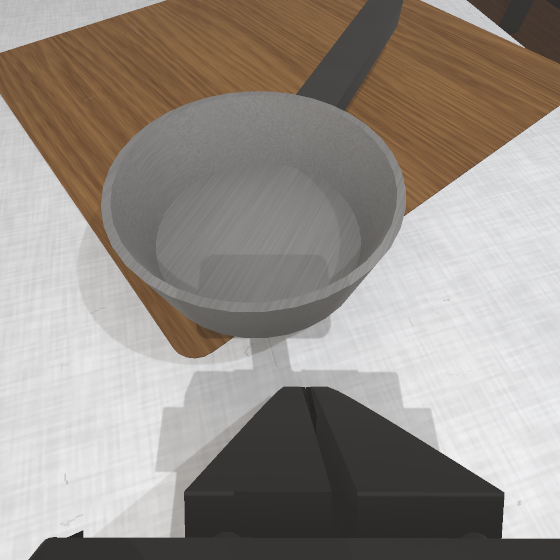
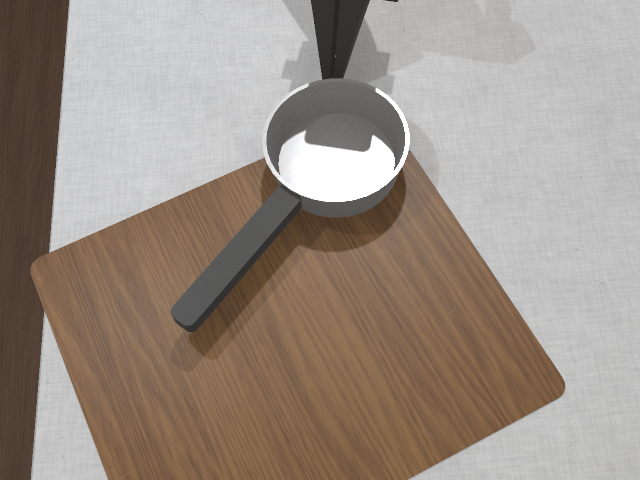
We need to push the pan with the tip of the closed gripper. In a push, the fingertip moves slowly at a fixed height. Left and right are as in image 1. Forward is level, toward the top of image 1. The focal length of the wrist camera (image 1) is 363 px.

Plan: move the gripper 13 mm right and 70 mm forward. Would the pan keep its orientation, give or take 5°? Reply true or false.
false

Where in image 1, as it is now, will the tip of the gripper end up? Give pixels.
[327, 251]

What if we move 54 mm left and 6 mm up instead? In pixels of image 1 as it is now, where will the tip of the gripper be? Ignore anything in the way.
[157, 399]

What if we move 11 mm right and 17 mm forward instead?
[330, 359]

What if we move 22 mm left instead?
[245, 402]

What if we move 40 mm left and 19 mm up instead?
[186, 389]

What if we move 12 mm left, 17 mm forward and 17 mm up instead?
[272, 344]

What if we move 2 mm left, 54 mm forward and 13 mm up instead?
[297, 264]
